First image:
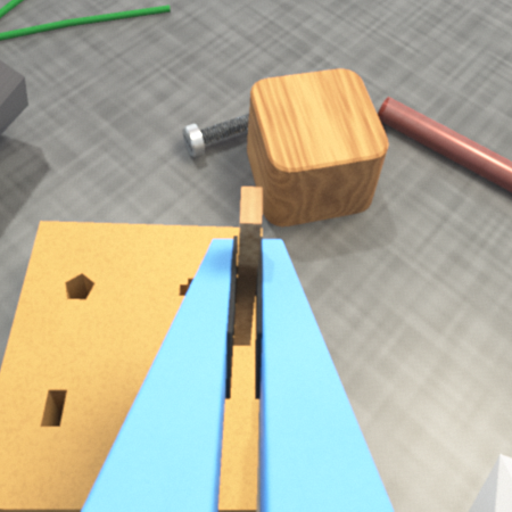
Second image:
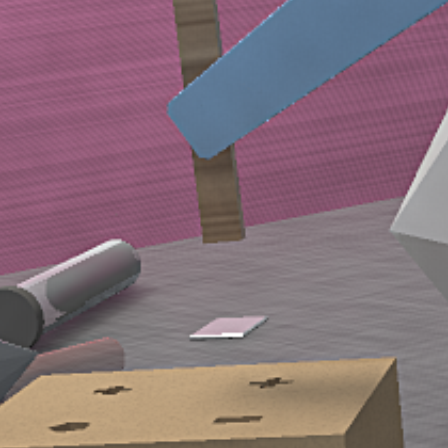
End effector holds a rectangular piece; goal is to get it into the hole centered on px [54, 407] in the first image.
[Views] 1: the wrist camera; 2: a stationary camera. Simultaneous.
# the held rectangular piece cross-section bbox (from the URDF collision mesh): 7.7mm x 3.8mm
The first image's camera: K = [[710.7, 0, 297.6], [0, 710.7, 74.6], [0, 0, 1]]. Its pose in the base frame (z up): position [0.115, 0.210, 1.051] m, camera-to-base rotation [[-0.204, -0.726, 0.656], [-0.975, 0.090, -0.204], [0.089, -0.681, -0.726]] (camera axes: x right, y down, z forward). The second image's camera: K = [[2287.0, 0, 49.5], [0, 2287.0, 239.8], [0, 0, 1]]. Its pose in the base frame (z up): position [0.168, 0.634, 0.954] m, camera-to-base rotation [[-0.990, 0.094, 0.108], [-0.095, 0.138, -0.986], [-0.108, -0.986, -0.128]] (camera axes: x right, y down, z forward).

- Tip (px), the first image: [242, 329]
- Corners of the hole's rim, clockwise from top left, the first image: [48, 389], [67, 389], [60, 426], [40, 426]
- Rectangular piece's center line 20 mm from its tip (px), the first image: [245, 286]
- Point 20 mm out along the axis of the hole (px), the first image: [39, 376]
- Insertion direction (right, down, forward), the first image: [-0.09, 0.68, 0.73]
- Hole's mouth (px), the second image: [238, 419]
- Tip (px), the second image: [224, 240]
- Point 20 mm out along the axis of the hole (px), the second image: [227, 307]
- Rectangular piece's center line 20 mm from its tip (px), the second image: [211, 138]
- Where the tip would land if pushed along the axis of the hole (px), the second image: [237, 370]
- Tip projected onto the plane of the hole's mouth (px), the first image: [239, 372]
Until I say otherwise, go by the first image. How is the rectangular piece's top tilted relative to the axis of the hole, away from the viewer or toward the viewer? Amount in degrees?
1° away
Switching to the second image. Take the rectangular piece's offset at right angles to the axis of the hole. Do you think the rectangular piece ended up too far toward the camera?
No
